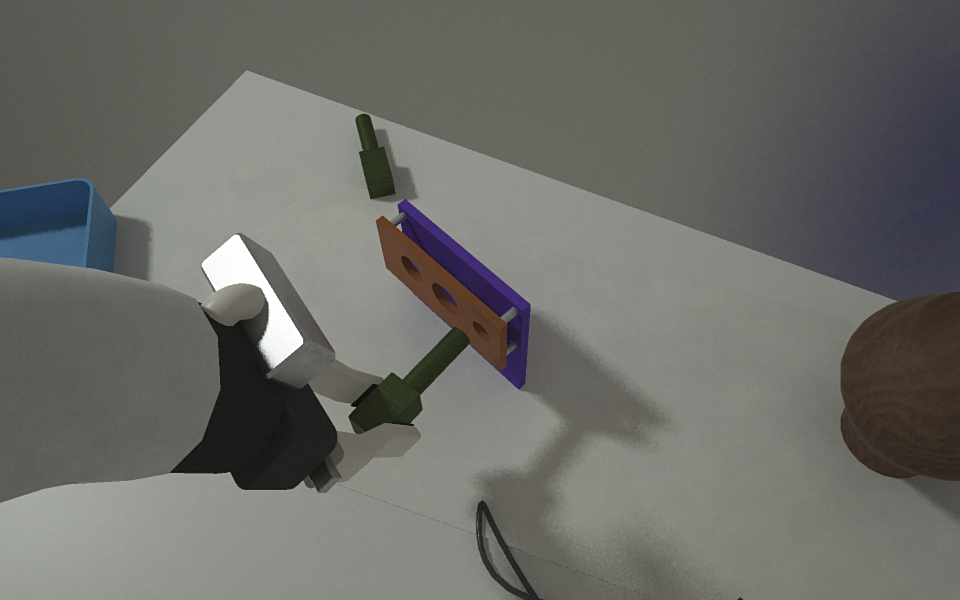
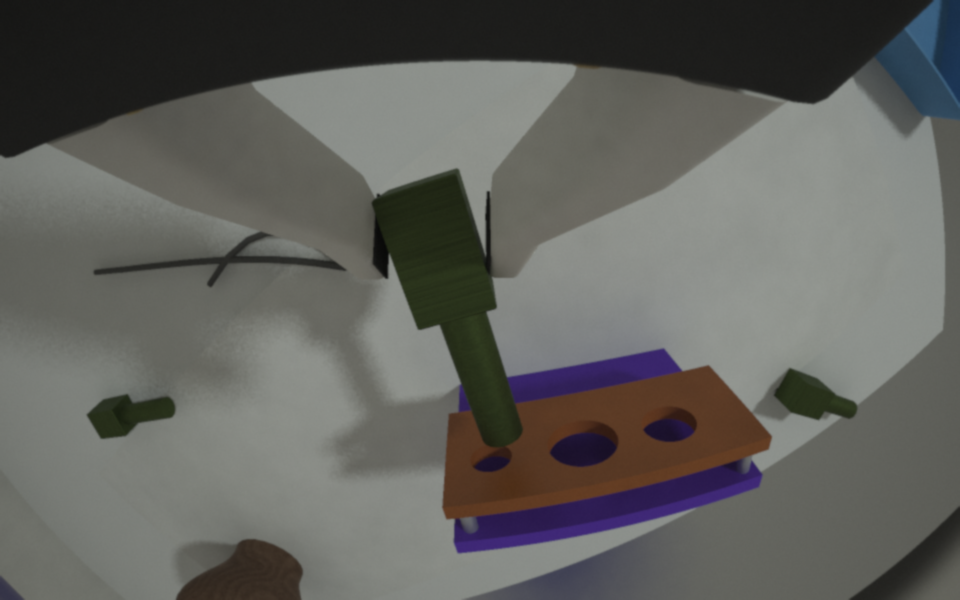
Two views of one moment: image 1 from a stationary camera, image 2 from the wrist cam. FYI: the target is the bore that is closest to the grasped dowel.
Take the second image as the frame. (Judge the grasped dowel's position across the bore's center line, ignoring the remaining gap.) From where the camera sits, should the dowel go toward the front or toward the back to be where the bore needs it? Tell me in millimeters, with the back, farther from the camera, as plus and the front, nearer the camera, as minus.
+1.6 mm
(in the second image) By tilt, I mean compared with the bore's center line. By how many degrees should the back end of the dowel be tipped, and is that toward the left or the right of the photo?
7°, toward the right.
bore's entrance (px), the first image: x=481, y=331
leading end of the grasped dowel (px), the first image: x=461, y=335
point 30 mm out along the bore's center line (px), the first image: x=442, y=363
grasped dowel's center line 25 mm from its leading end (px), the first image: x=432, y=365
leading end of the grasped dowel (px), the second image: x=502, y=433
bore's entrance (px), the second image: x=490, y=457
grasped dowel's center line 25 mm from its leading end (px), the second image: x=479, y=368
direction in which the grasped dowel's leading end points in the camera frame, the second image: [0.28, 0.89, 0.36]
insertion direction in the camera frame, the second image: [0.17, 0.92, 0.36]
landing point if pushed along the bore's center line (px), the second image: x=506, y=457
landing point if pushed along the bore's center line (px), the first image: x=474, y=324
